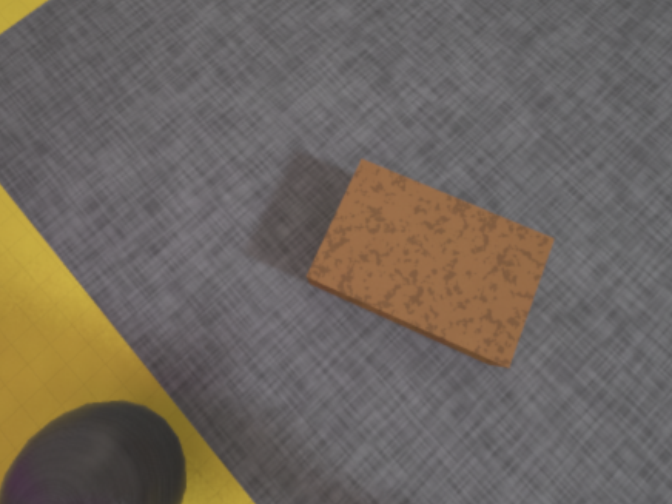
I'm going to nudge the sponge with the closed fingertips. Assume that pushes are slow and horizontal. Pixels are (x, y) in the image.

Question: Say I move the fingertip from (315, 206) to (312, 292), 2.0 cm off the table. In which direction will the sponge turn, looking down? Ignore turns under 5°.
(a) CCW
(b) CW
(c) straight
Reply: a
